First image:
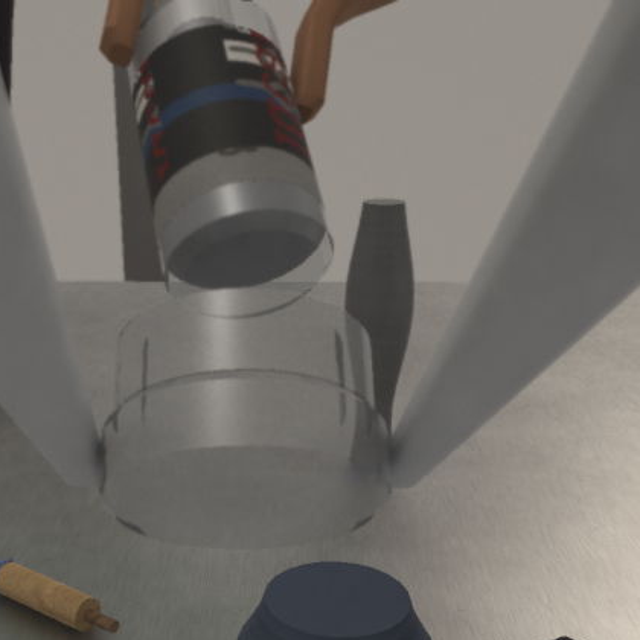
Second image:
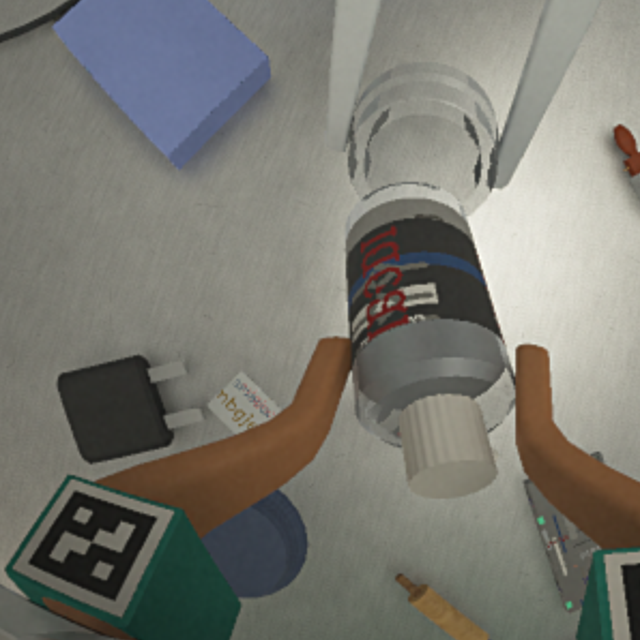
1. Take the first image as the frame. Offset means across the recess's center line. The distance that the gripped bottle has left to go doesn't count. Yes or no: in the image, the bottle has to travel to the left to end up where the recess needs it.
Yes
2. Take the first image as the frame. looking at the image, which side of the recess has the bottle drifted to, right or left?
right
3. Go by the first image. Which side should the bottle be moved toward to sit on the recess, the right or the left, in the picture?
left
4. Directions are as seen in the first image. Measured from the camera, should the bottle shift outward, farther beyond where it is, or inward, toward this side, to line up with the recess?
Inward
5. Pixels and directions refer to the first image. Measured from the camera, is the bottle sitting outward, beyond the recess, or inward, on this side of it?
Outward
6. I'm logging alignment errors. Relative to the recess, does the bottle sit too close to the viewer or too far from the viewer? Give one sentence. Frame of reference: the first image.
It sits too far from the viewer.
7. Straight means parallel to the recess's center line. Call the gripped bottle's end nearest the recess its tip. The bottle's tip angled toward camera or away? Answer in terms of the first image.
toward
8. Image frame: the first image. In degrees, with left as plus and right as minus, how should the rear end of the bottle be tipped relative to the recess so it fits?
-10°
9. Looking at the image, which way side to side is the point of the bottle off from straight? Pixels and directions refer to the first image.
Right
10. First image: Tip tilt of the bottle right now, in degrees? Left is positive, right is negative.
-10°
